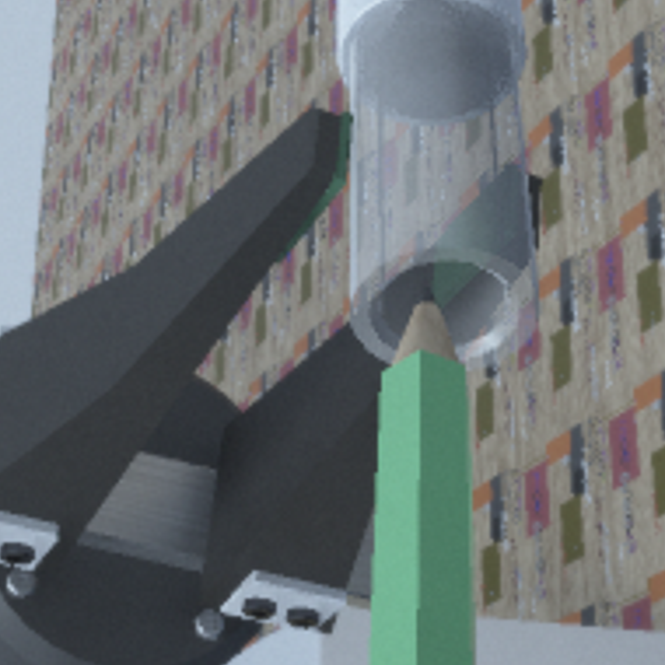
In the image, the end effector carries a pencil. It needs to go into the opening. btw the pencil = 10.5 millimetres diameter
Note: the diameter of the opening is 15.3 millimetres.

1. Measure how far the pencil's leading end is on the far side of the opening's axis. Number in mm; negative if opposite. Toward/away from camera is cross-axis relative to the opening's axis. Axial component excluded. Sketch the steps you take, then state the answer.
Leading end at (427, 290), opening at (444, 312)
Gap along the axis ≈ 0.7 mm
Pushed straight in, it lands at (426, 286)
Its miss has a component of 27.2 px toward the camera
Scale that way ≈ 5.7 px/mm
Offset = 27.2 / 5.7 = 4.8 mm
Answer: -4.8
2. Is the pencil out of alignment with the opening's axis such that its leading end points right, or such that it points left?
Right
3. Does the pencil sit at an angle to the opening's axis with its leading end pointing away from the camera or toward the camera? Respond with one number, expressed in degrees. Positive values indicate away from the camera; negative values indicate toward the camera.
14
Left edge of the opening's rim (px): (380, 315)
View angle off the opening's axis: 49 deg
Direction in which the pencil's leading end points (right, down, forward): [0.00, -0.44, 0.90]
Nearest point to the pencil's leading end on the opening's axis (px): (445, 316)
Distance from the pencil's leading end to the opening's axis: 5.2 mm
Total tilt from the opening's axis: 14 deg
